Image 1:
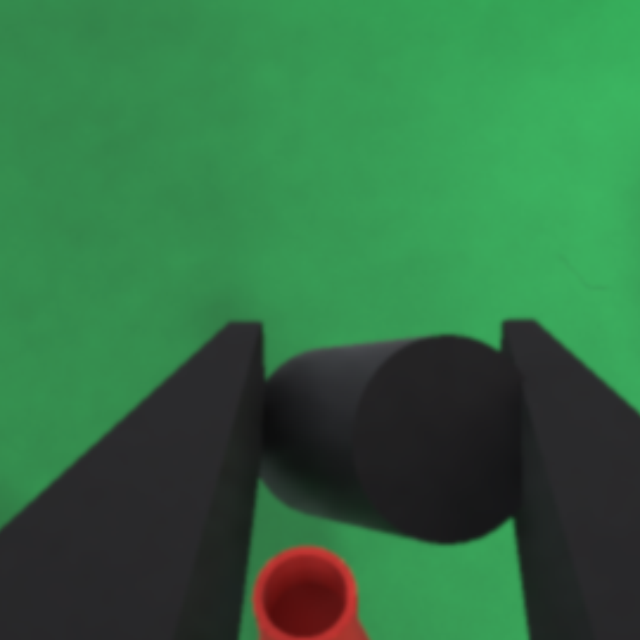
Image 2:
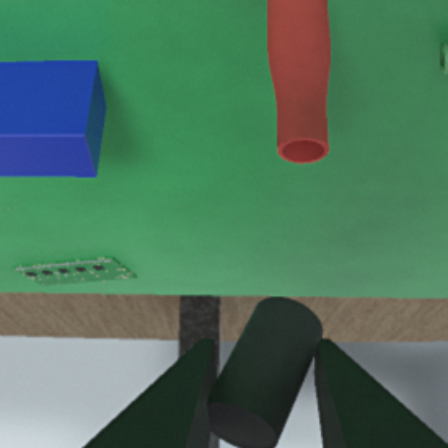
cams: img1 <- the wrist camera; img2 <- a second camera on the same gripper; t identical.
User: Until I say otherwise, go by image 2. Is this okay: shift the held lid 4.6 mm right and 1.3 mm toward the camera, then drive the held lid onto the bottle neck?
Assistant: Not yet. Swing the held lid's back end 19.7° right and 27.7° away from the camera, pivoting on its leading end. Then make that move, and push it straight on.
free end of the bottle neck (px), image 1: [304, 595]
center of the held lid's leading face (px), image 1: [328, 431]
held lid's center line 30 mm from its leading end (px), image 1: [445, 438]
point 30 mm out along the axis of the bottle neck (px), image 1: [292, 504]
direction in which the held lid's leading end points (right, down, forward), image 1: [-0.37, 0.12, 0.92]
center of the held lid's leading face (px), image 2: [288, 322]
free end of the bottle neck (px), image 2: [303, 151]
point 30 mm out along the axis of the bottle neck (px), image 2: [306, 259]
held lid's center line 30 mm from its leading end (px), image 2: [240, 425]
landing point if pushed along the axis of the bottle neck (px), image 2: [285, 154]
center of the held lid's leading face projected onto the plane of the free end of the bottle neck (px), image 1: [340, 583]
